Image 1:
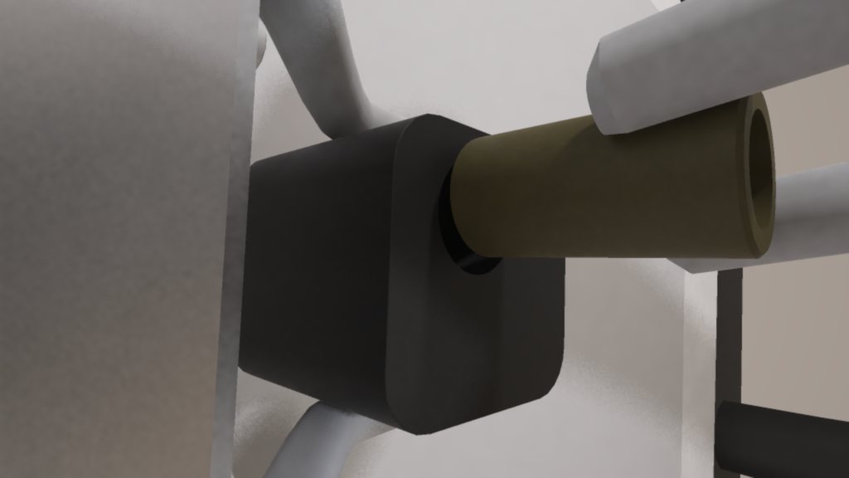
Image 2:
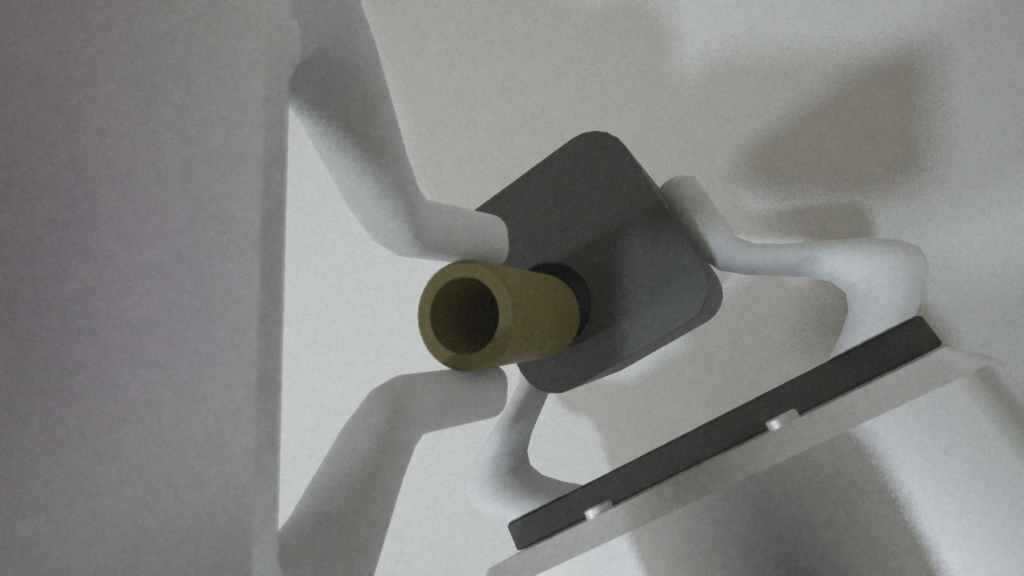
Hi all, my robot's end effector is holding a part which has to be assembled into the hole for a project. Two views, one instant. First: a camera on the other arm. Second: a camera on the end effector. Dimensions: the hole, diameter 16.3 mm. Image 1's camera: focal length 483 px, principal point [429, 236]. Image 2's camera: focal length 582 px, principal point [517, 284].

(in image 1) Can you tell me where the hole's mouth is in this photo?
[478, 215]

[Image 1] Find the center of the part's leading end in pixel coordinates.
[489, 197]

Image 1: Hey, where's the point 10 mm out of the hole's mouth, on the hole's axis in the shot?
[543, 210]

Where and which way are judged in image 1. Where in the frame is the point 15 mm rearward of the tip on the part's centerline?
[600, 186]

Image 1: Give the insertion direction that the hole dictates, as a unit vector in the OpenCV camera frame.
[-0.73, 0.02, 0.69]

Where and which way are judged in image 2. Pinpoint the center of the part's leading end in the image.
[539, 315]

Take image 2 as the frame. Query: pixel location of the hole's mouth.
[549, 304]

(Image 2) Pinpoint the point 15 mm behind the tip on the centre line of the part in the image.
[506, 315]

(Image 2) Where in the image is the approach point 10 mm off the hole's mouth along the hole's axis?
[530, 303]

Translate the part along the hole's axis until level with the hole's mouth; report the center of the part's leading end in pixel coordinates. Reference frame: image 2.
[544, 315]

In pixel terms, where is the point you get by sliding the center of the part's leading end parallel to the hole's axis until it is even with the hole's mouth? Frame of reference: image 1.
[473, 198]

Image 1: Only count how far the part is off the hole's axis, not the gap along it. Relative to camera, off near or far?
Near

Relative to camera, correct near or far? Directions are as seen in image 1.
Far

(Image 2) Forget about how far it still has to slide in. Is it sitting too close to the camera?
No

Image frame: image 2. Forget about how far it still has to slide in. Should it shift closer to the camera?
Yes
